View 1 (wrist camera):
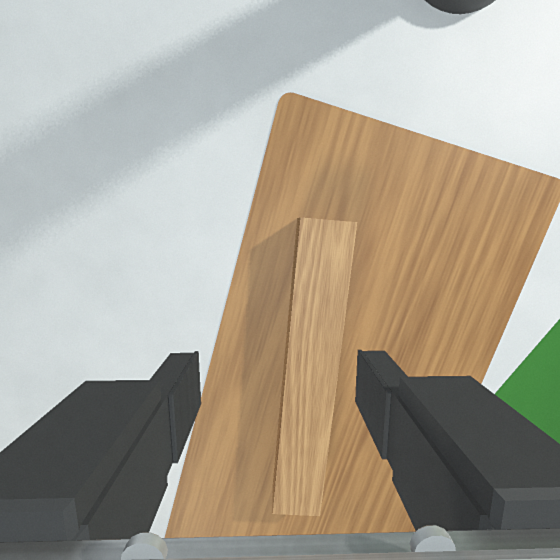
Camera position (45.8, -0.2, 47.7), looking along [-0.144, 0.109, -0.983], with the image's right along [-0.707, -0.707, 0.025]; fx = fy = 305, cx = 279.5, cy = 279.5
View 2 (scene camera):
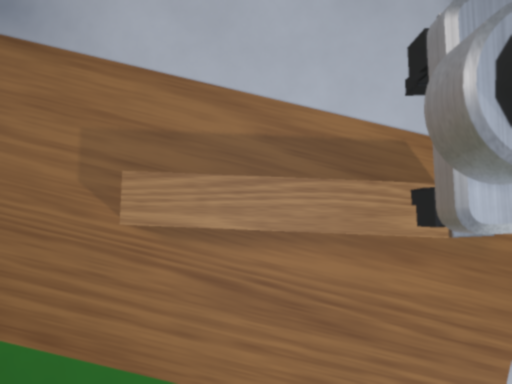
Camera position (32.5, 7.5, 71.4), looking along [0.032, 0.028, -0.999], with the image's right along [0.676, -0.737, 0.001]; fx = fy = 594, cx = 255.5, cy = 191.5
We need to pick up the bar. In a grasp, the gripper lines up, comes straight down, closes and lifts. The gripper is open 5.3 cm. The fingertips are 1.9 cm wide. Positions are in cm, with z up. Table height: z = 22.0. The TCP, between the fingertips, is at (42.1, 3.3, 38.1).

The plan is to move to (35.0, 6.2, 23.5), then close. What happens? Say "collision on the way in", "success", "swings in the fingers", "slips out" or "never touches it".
success

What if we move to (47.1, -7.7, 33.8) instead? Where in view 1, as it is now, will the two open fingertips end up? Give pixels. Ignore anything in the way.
(315, 71) and (442, 73)

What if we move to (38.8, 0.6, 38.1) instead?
(325, 388) and (476, 386)
